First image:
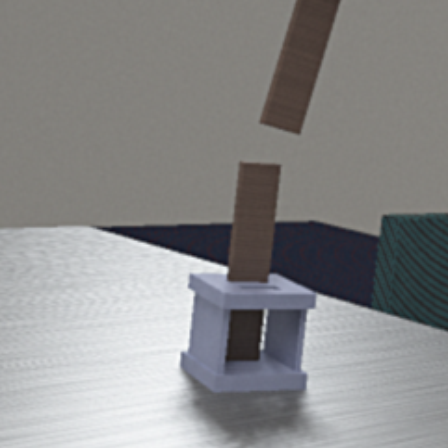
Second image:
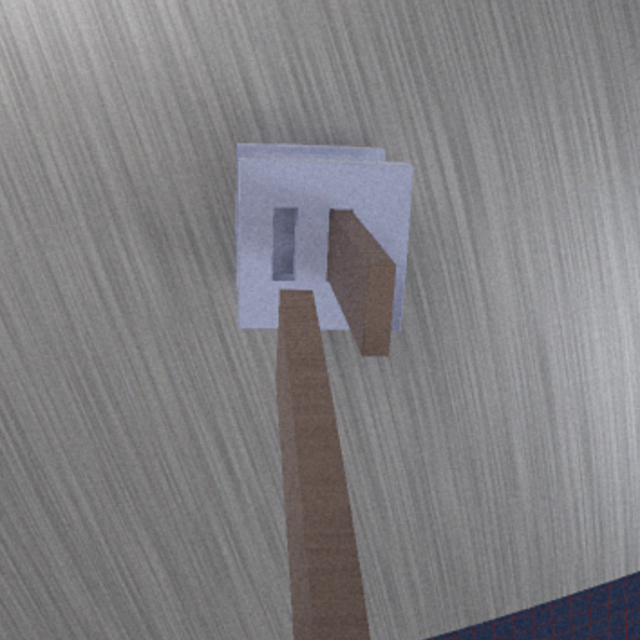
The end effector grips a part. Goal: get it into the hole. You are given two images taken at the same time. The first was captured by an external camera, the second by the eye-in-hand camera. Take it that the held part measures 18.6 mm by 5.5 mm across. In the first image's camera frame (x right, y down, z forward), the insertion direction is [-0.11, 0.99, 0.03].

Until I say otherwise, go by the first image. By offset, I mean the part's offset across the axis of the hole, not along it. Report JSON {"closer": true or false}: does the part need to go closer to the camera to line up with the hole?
{"closer": false}
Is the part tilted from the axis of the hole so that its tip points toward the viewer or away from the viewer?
Toward
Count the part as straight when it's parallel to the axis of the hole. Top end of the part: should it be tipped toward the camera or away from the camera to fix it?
toward
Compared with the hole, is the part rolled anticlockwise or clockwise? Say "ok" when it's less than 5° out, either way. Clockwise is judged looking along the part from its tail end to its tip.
ok
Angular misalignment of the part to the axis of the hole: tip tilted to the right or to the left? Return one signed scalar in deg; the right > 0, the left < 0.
-10.5
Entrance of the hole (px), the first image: (259, 287)
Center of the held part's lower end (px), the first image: (279, 129)
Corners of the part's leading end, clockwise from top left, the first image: (258, 123), (263, 124), (299, 135), (294, 133)
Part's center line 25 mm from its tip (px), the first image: (295, 75)
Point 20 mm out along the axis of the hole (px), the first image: (264, 244)
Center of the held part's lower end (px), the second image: (293, 337)
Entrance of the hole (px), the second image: (284, 244)
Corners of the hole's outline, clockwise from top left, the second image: (273, 207), (298, 208), (295, 281), (271, 280)
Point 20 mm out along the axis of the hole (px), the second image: (291, 264)
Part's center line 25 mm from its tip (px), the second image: (304, 427)
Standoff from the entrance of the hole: 72.8 mm
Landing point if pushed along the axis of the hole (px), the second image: (270, 242)
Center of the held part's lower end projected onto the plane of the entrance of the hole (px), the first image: (261, 289)
